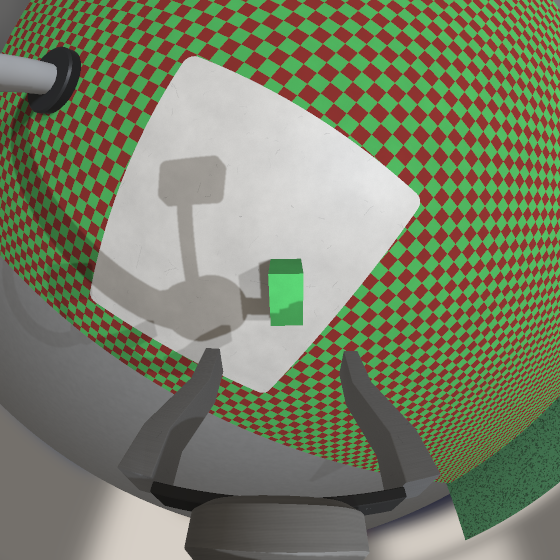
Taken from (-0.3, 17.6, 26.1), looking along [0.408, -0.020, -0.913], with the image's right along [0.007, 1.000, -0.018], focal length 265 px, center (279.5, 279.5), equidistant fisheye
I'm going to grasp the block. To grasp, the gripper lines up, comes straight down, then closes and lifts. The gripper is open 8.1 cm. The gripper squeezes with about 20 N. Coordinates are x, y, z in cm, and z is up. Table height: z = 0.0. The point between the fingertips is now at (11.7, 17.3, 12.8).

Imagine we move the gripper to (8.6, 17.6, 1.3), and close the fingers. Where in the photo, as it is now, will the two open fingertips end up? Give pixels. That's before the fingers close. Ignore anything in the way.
(245, 259) and (325, 260)

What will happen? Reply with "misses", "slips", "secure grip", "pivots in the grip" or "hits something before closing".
secure grip

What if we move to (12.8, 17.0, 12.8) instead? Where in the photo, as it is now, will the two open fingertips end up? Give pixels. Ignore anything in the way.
(218, 372) and (334, 375)

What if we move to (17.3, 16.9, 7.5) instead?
(235, 367) and (320, 369)
